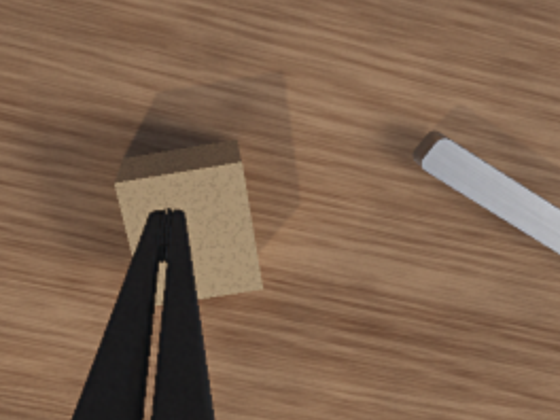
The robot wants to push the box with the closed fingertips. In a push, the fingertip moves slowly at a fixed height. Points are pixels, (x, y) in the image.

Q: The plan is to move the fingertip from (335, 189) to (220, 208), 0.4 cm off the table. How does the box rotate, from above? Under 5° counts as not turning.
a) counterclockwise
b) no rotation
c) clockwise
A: b
